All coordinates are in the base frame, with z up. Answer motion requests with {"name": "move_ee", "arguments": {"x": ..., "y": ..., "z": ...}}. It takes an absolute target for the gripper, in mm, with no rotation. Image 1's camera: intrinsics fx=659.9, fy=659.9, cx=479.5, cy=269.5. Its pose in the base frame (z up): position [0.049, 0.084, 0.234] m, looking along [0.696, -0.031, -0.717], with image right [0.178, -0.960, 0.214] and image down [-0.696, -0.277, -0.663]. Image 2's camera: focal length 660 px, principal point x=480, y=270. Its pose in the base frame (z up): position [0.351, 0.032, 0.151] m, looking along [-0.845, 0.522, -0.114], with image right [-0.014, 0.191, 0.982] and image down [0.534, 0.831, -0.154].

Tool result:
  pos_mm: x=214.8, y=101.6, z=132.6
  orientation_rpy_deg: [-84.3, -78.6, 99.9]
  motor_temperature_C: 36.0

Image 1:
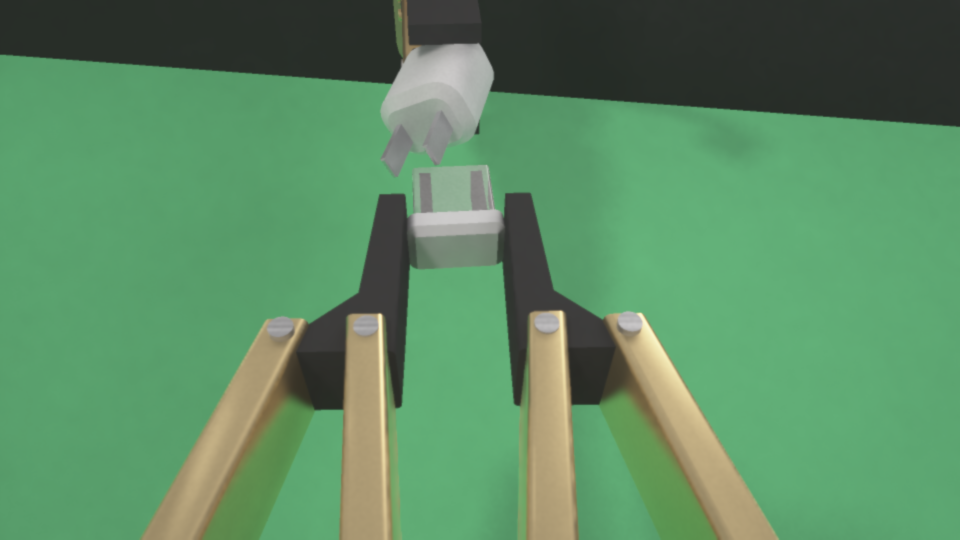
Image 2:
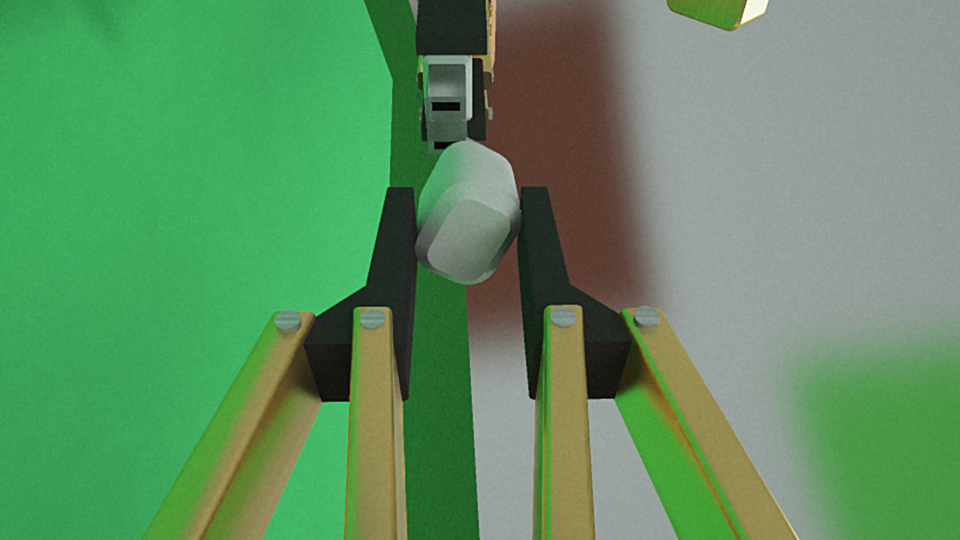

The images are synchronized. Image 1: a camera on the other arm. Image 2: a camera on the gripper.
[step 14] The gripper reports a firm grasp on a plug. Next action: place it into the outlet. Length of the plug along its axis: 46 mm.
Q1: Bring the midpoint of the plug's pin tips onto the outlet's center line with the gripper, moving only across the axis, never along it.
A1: {"name": "move_ee", "arguments": {"x": 217.6, "y": 91.2, "z": 130.0}}
